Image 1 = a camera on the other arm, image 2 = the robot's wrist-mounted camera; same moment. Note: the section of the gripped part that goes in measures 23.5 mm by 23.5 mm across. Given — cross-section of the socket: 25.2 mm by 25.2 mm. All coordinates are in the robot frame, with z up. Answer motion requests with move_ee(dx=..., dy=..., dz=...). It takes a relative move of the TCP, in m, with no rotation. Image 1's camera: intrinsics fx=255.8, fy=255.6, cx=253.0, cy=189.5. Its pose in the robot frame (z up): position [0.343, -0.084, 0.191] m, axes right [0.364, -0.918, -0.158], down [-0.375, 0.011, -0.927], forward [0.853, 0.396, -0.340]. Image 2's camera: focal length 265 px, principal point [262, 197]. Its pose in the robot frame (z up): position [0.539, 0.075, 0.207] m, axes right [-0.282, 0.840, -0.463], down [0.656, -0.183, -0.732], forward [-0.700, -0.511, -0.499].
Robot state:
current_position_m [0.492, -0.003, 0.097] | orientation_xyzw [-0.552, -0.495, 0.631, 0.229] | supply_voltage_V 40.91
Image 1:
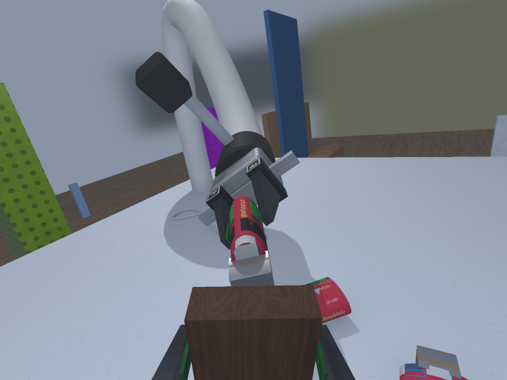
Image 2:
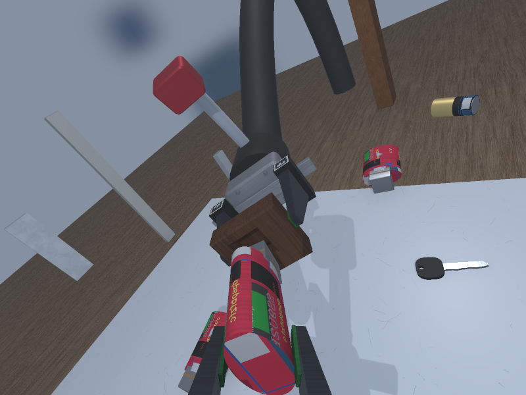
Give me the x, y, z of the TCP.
[0.492, -0.003, 0.097]

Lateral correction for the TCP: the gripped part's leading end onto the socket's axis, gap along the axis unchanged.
move_ee(dx=0.001, dy=-0.003, dz=-0.002)

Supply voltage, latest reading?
40.91 V
